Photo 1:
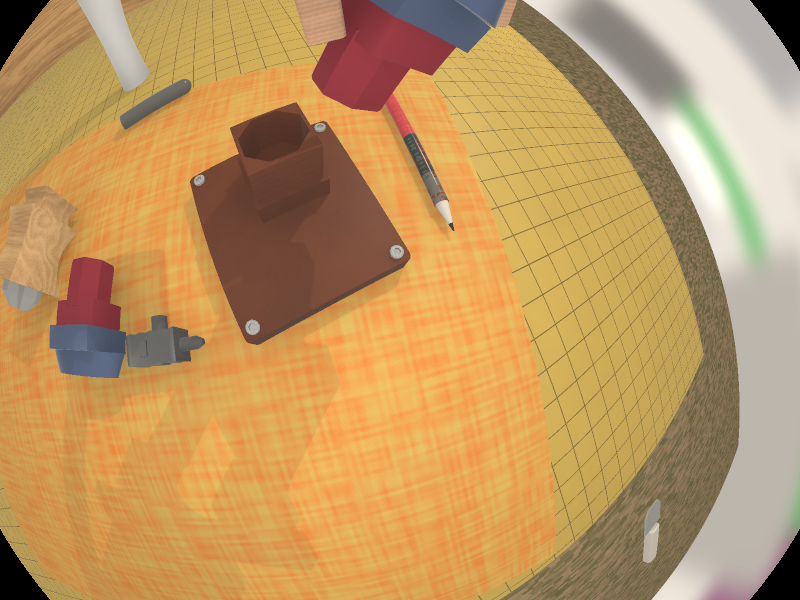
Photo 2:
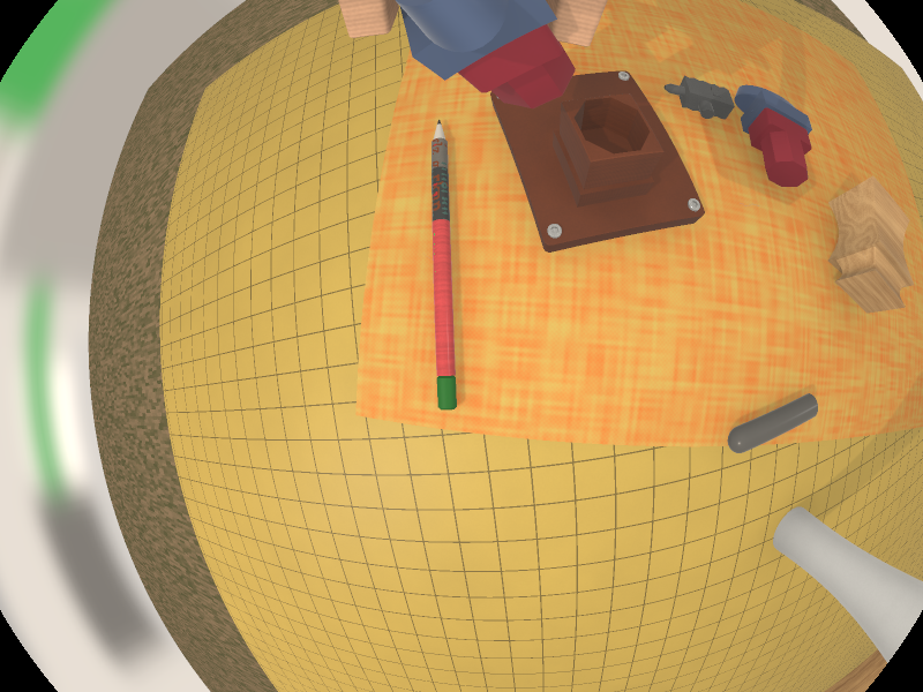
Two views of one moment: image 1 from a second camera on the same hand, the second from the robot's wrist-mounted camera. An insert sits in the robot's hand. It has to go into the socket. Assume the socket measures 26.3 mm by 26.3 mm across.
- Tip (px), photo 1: [349, 90]
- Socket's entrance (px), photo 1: [273, 134]
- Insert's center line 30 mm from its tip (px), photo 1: [396, 16]
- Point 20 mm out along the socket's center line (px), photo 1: [265, 94]
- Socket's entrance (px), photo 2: [612, 123]
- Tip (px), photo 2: [535, 77]
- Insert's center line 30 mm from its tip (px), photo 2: [484, 17]
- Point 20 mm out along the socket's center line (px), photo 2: [622, 86]
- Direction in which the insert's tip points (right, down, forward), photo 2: [0.58, -0.08, 0.81]
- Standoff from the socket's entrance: 19.4 mm
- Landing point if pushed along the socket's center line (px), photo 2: [537, 113]
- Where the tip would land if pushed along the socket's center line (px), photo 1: [345, 128]
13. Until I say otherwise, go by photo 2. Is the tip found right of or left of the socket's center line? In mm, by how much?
Left, 27.6 mm
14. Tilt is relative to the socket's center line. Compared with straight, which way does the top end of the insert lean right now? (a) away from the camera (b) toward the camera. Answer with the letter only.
b
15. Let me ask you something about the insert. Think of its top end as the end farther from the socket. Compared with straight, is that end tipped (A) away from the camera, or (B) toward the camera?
B
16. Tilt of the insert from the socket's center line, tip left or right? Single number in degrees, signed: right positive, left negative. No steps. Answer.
21
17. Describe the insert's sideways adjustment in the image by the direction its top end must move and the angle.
Right, 21°
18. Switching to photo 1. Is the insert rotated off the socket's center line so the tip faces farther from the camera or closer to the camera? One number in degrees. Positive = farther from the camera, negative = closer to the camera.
-9
